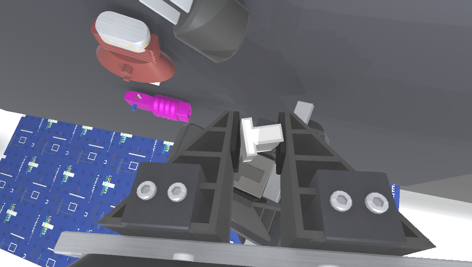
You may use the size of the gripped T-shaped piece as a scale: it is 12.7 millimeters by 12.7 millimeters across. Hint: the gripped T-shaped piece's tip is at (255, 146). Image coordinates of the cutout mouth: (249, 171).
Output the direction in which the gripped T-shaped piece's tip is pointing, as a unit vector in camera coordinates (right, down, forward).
[-0.02, 0.19, 0.98]
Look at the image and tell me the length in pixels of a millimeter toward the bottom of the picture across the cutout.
2.2
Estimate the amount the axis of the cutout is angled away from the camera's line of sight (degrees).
4 deg
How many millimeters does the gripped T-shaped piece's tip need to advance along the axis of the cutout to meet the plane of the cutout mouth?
Unclear when looking along the axis: roughly 0 to 11 mm. A look from the side would settle it.
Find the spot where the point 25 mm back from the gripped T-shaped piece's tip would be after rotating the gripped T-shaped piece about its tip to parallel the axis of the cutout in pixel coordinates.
(254, 134)
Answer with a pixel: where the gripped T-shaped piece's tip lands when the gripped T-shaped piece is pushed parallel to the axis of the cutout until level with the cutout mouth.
(255, 148)
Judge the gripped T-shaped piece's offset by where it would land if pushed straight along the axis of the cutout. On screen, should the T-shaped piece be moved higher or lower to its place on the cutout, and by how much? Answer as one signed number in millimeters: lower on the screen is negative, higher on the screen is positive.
-10.7 mm
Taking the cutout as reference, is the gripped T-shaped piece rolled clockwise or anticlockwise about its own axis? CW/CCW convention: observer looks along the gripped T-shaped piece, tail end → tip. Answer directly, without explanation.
Anticlockwise
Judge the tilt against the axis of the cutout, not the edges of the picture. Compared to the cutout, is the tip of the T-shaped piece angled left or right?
Left.
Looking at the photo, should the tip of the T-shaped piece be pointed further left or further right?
It should be pointed further right.
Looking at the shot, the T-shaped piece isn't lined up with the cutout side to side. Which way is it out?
Right
